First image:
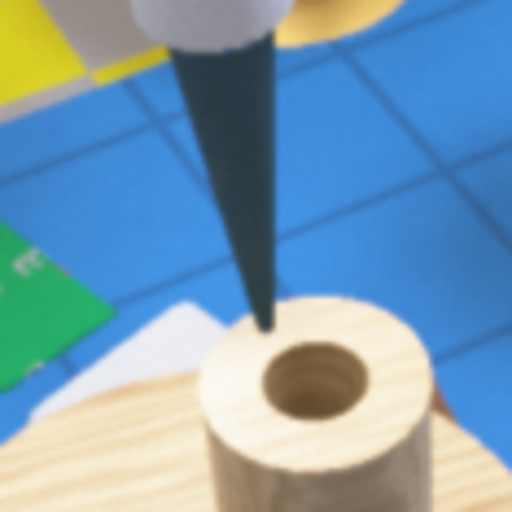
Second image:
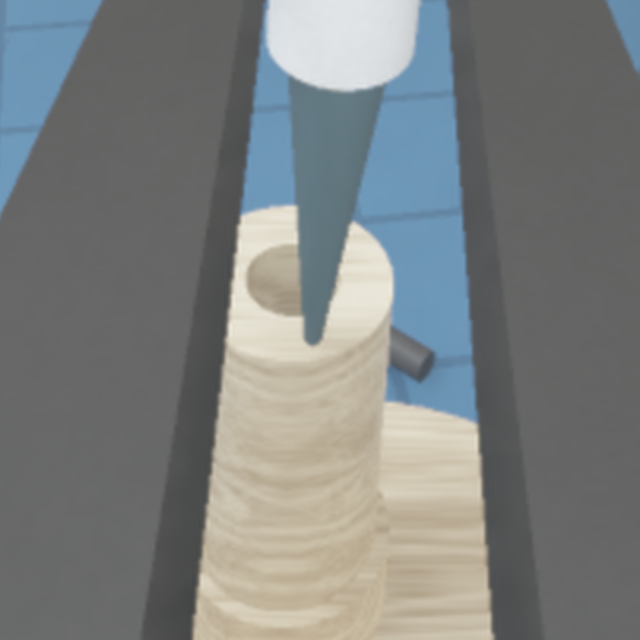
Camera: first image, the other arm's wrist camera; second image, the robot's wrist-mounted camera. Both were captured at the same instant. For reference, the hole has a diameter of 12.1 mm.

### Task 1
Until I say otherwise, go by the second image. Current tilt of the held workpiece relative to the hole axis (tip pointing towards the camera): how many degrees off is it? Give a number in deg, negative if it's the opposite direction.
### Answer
-2

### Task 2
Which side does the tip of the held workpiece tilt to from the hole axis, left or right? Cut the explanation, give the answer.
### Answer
Left

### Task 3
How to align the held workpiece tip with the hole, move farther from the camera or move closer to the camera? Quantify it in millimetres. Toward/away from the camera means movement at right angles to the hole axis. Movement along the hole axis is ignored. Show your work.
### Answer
The second image: tip at [312, 338], hole at [292, 279]
The first image: tip at [266, 327], hole at [315, 380]
Let g be the gap along the axis, d the offset away from the second image's camera, and s the offset to the right in the second image
s ≈ 2.8 mm
In the second image it looks -6.6 mm out along the axis: 0.7 g + 0.71 d - 0.01 s = -6.6
In the first image it looks 6.4 mm out along the axis: 0.67 g - 0.72 d - 0.18 s = 6.4
Solving: g = 0.2 mm, d = -9.4 mm
Answer: Farther, 9.4 mm

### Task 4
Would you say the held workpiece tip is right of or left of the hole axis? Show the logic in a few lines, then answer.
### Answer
Tip at [312, 338], hole at [292, 279]
Gap along the axis ≈ 0.2 mm
Pushed straight in, it lands at [312, 339]
Its miss has a component of 22.6 px right
Scale that way ≈ 8.09 px/mm
Offset = 22.6 / 8.09 = 2.8 mm
Answer: Right
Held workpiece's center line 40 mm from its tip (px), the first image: [221, 43]
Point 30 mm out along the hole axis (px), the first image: [299, 179]
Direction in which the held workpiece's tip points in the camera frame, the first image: [0.11, 0.67, 0.74]
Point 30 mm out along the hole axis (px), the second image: [299, 88]
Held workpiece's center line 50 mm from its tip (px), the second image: [343, 4]
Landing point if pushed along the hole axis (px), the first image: [266, 328]
